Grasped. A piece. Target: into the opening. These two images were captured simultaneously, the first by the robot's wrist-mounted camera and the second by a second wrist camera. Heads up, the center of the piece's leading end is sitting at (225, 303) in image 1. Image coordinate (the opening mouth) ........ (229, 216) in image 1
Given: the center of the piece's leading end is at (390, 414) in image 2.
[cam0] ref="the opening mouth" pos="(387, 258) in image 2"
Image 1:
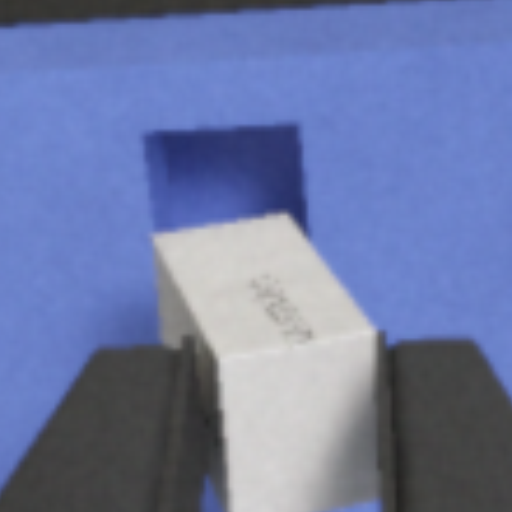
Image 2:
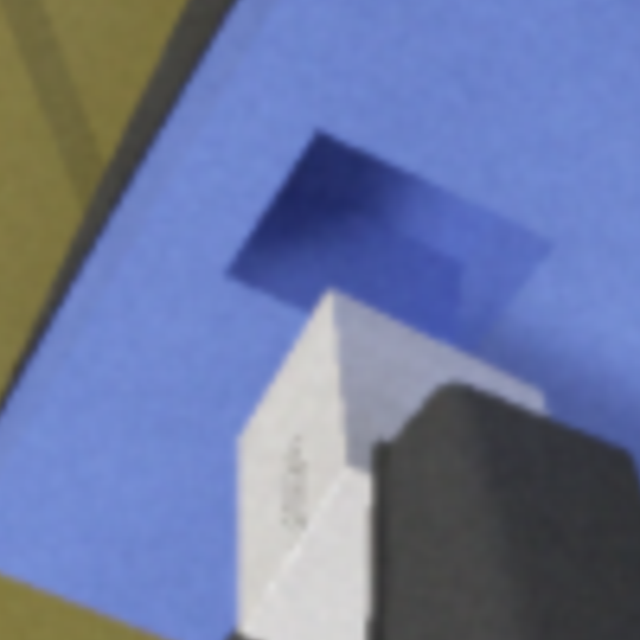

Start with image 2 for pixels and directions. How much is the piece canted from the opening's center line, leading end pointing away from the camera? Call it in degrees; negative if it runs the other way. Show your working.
If it were straight, the piece would be seen about 44° from end-on
It's seen about 28° from end-on
Its tail end leans 44 - 28 = 16° closer to the camera, so its leading end points farther from the camera
Answer: 16
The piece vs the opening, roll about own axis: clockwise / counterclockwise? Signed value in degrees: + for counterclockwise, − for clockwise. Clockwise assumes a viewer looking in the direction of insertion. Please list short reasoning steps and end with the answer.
Across its leading end, its midline runs from (284, 363) to (492, 463)
Matched to the opening, that would run from (282, 366) to (494, 460)
So it's rolled about 2° clockwise
Answer: -2
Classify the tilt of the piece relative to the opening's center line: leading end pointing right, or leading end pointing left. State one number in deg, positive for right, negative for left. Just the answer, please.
-7
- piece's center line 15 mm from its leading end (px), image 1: (278, 393)
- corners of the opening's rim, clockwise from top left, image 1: (141, 132), (299, 122), (314, 296), (163, 304)
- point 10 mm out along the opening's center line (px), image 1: (221, 268)
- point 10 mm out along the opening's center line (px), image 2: (373, 365)
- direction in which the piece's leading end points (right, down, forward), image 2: [-0.08, -0.54, 0.84]
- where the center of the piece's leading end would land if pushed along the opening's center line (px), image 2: (409, 263)
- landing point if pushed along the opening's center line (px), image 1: (235, 229)
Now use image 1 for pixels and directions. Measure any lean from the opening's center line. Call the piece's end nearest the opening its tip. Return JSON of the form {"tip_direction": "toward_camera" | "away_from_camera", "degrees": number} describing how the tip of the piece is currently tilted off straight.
{"tip_direction": "away_from_camera", "degrees": 4}
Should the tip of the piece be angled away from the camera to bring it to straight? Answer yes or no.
no
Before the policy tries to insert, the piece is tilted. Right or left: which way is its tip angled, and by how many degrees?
Left, 18 degrees
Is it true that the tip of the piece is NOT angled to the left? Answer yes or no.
no
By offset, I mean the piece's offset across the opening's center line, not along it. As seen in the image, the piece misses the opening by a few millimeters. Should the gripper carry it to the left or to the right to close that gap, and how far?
To the left, 0.7 mm
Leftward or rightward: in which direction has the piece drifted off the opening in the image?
Rightward
